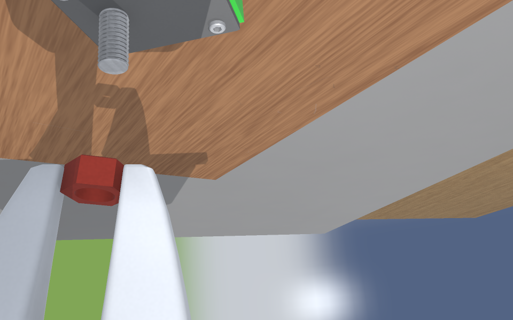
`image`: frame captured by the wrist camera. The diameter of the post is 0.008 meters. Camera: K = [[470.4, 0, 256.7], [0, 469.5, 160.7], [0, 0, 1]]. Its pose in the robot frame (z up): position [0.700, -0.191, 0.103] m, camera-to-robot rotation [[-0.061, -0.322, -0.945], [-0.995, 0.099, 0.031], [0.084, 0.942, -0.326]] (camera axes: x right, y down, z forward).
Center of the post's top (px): (113, 67)
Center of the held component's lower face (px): (99, 167)
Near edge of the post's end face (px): (113, 59)
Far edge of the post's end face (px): (113, 74)
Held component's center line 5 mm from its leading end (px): (96, 187)
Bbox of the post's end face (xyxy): [98, 59, 128, 74]
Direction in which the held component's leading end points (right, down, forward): [0.00, -0.91, 0.42]
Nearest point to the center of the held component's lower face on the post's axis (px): (111, 176)
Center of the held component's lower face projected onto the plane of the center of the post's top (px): (102, 52)
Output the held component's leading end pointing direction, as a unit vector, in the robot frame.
[-0.11, -0.08, -0.99]
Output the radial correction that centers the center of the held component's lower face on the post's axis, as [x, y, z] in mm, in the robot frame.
[-7.5, -0.1, 0.0]
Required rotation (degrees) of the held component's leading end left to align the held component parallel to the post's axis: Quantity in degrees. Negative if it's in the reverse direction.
6
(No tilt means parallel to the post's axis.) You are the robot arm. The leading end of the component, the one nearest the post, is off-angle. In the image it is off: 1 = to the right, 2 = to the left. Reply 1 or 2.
1
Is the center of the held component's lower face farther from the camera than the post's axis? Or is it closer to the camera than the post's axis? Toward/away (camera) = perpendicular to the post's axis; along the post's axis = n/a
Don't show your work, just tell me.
Closer
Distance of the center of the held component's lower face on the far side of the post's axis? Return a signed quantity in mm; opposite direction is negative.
-7.0
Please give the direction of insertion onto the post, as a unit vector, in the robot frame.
[0.00, 0.00, -1.00]
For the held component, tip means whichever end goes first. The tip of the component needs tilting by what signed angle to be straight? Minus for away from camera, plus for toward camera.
+4°
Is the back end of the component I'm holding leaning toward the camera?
Yes.
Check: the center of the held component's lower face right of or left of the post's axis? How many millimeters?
Left, 2.7 mm
